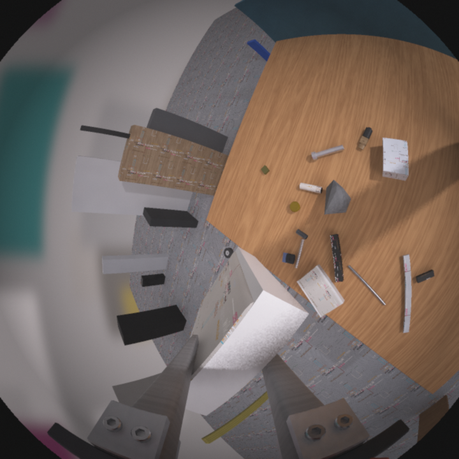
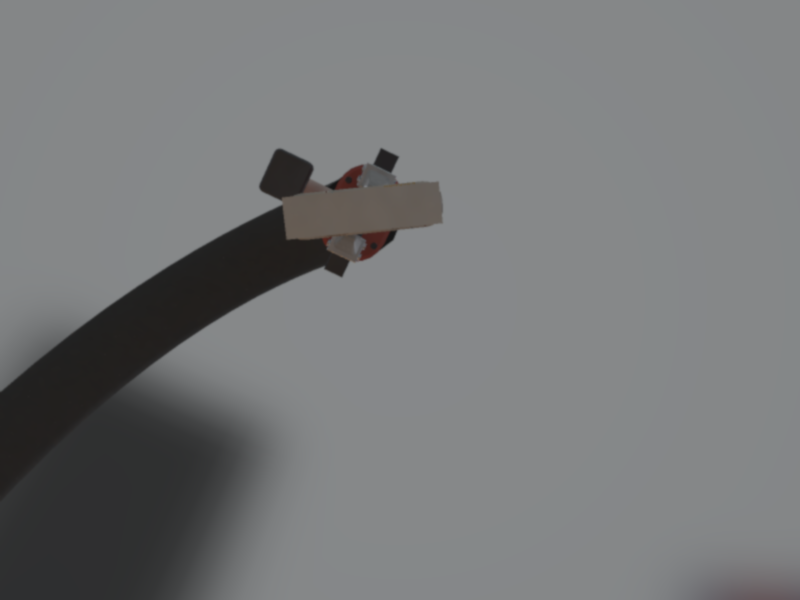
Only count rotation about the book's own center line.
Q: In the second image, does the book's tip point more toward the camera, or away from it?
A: toward
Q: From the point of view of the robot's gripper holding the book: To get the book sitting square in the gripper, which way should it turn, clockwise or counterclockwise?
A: counterclockwise
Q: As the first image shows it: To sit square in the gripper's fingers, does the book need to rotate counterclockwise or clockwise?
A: counterclockwise
